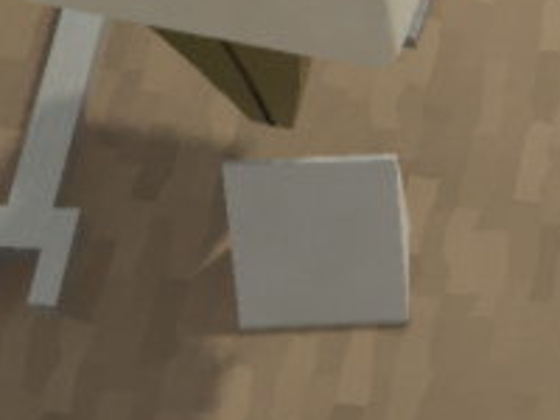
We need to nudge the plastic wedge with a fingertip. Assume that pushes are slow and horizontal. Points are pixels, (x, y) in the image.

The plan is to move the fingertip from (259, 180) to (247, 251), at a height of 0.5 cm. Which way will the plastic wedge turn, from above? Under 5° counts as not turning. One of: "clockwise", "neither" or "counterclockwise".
counterclockwise
